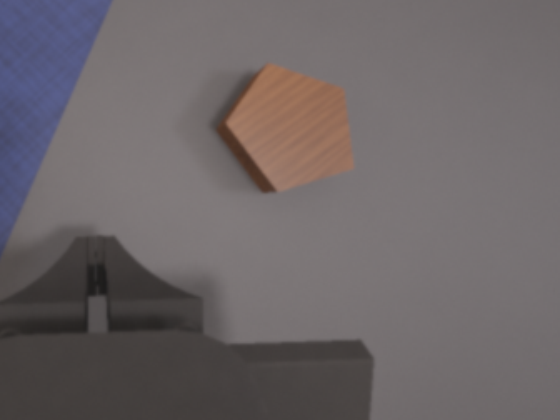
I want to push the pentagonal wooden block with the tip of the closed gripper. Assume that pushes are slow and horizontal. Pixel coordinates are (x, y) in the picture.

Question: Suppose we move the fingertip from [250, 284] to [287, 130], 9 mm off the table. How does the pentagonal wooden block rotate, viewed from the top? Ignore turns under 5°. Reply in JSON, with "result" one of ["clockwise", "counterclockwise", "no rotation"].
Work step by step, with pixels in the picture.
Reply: In the picture, it goes mostly up.
The center of mass is at [285, 129].
The push's line passes through the center of mass.
Pushing up, through the center of mass, slides it with almost no turn.
Answer: {"result": "no rotation"}
